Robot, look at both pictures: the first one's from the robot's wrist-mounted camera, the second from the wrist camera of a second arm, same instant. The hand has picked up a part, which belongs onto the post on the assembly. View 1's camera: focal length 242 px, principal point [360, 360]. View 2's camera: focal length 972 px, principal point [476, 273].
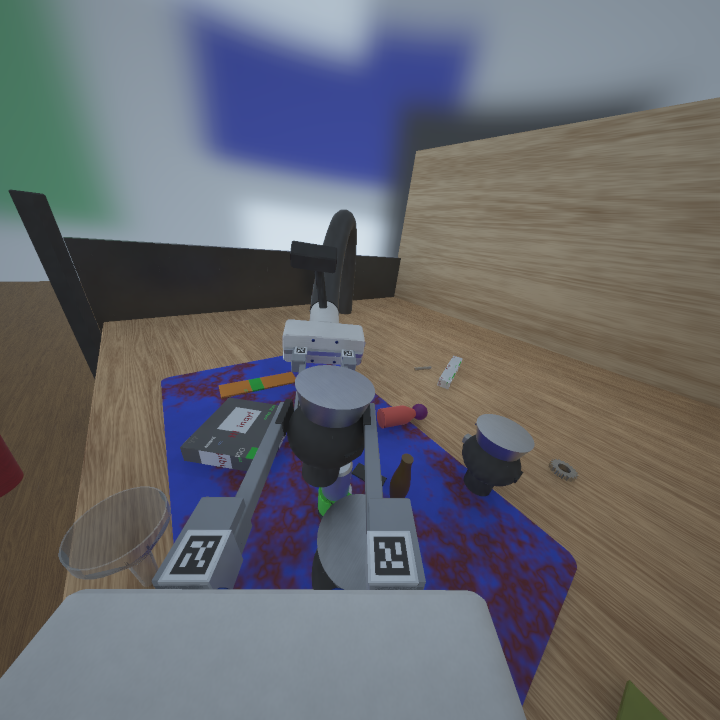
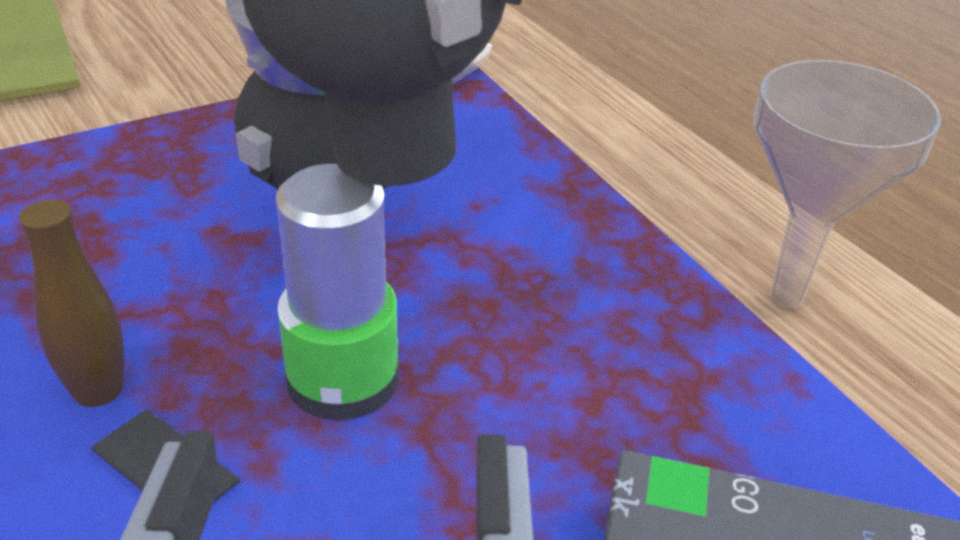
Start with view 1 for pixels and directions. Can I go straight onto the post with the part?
Not yet. Tilt the part's rear end 5° to the left, pivoting on its lower end. Shift the part 14.1 mm to the right and 12.4 mm further from the camera. Then push it straight on.
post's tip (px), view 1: [338, 462]
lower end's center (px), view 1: [320, 471]
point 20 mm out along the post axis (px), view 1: [340, 446]
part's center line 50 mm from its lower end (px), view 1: [329, 423]
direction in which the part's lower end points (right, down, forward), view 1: [-0.19, 0.89, 0.42]
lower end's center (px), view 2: [396, 151]
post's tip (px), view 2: [329, 188]
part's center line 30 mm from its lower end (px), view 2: [383, 40]
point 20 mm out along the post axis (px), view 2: [324, 116]
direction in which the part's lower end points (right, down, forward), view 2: [0.04, 0.75, 0.65]
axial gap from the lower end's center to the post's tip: 4.2 mm
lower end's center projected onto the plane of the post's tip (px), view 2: [396, 165]
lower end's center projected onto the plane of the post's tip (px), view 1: [320, 474]

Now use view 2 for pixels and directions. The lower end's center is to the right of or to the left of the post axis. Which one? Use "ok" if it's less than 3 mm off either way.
right
